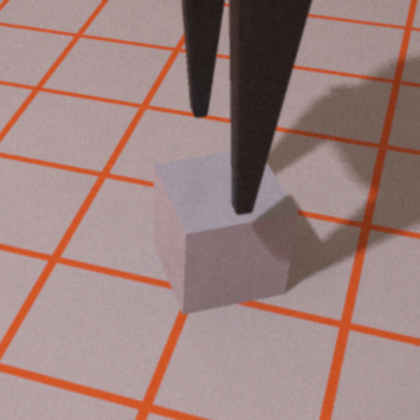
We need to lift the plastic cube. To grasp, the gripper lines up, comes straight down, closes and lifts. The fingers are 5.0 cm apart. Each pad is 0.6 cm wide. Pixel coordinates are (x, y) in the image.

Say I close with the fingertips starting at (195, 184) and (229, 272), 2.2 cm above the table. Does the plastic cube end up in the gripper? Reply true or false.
true
